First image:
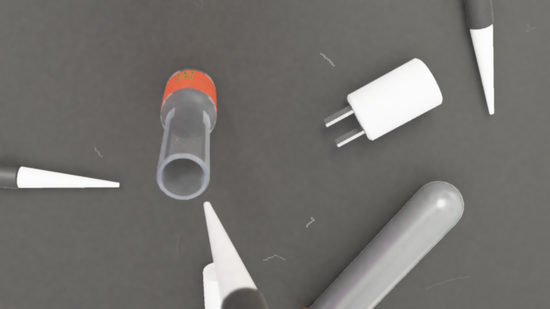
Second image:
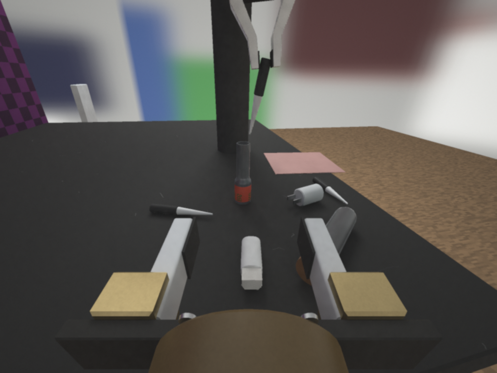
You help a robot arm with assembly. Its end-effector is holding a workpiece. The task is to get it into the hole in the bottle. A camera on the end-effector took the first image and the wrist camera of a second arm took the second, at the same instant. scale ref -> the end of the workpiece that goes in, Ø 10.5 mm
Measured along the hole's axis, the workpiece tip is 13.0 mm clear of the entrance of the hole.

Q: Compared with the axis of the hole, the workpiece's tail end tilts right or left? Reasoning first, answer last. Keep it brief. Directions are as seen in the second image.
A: Tip at [249, 134]
50 mm back along its center line: [258, 93]
If it were straight, that would be at [250, 91]
The difference has a component of 8.0 px right
At about 0.84 px/mm, that's 8.0 / 0.84 = 9.5 mm
Its tail end leans asin(9.5 / 50) = 11° that way, so its tip points left
So: right
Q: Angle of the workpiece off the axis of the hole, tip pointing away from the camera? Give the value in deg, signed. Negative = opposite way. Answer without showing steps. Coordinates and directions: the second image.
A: 3
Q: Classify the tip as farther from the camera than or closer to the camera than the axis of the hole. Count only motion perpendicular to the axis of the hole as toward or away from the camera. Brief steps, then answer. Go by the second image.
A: The second image: tip at [249, 134], hole at [243, 143]
The first image: tip at [206, 204], hole at [183, 177]
Let g be the gap along the axis, d the offset away from the second image's camera, and s the offset to the right in the second image
s ≈ 8.1 mm
In the second image it looks 11.5 mm out along the axis: 0.96 g + 0.27 d = 11.5
In the first image it looks 8.3 mm out along the axis: 0.47 g - 0.87 d - 0.12 s = 8.3
Solving: g = 13.0 mm, d = -3.6 mm
So: closer
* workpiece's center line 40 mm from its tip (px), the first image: [234, 283]
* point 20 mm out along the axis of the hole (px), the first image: [180, 207]
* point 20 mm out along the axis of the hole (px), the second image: [243, 127]
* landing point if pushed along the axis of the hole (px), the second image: [249, 143]
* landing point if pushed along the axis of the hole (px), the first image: [207, 185]
